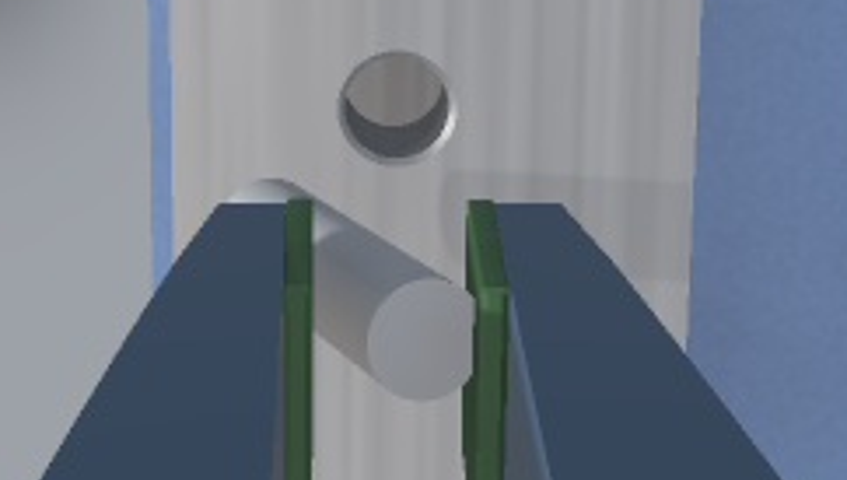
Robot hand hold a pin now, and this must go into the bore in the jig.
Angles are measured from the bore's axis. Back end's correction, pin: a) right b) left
b
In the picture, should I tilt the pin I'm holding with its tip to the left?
No
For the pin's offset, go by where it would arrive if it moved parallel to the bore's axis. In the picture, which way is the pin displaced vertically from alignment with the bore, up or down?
Down
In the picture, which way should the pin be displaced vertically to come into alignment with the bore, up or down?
Up
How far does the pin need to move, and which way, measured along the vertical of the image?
5.9 mm toward the top
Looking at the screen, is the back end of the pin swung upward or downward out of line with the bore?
upward
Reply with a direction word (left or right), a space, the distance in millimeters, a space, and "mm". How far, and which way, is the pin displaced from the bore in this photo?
left 8.3 mm
